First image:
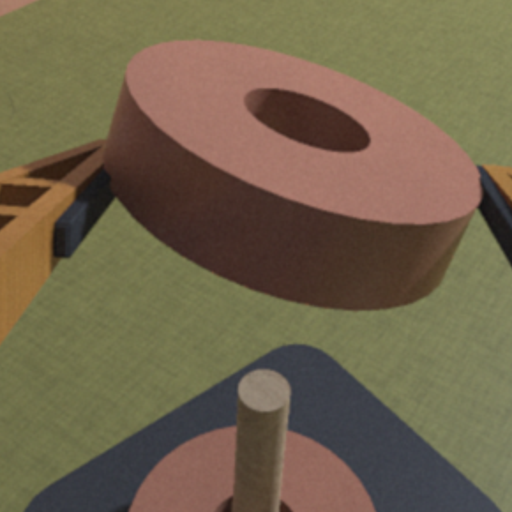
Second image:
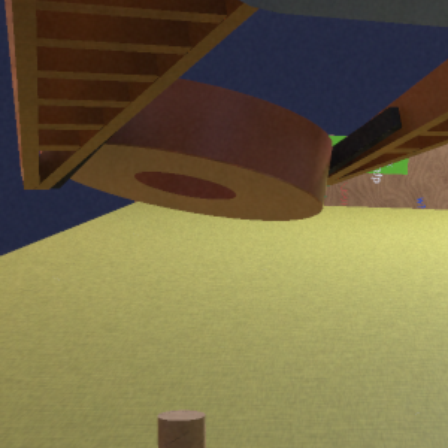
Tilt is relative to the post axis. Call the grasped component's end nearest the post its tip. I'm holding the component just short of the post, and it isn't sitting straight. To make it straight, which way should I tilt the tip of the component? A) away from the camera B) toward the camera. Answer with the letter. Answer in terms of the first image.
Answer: A
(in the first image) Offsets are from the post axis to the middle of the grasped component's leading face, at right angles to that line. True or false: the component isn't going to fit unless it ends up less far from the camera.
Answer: False
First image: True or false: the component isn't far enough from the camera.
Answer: True
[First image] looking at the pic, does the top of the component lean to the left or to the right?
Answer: right
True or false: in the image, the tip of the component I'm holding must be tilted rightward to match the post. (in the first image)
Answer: True
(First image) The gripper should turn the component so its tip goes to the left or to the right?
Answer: So the tip goes to the right.
